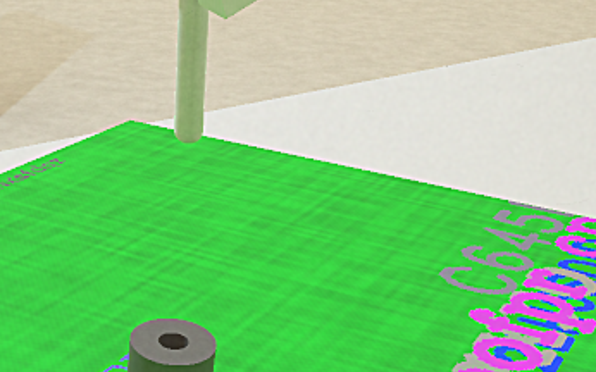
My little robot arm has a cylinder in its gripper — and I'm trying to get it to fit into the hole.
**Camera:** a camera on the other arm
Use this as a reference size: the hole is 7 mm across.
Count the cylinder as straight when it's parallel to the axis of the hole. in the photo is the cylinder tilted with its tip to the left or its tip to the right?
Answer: right
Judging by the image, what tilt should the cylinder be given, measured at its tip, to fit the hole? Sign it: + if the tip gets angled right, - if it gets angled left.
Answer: -3°
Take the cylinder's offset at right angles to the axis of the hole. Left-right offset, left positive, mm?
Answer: 1 mm
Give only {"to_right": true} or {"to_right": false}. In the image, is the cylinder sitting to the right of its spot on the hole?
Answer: {"to_right": false}
